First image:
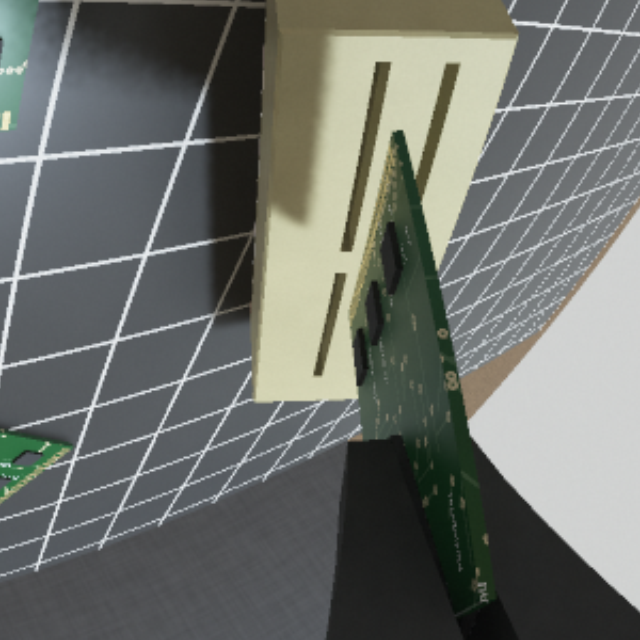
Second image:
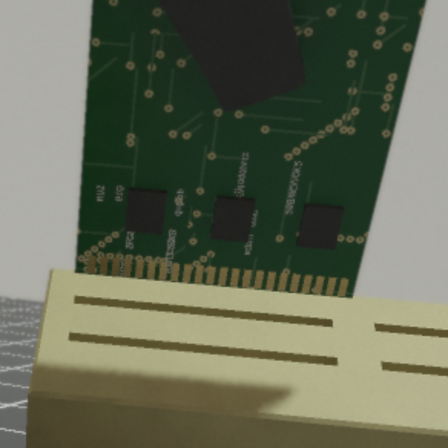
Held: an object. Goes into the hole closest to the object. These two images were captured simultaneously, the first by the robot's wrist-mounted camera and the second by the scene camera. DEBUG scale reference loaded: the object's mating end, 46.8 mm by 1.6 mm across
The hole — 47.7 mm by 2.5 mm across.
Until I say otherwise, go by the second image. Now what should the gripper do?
It's lined up and straight, so guide it straight in.
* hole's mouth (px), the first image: x=363, y=169
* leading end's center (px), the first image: x=372, y=235
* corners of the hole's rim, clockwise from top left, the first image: x=375, y=61, x=391, y=61, x=352, y=251, x=340, y=251
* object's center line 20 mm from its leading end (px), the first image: x=389, y=343
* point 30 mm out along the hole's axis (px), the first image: x=388, y=317
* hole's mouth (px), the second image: x=202, y=349
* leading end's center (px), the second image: x=212, y=283
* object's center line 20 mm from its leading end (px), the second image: x=228, y=180
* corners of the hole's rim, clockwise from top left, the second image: x=69, y=332, x=337, y=357, x=338, y=366, x=67, y=340
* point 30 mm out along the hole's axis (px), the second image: x=225, y=203
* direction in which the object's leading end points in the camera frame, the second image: [-0.05, 0.77, 0.64]
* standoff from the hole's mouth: 14 mm
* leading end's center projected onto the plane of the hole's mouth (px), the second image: x=202, y=350
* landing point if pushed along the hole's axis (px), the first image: x=361, y=169
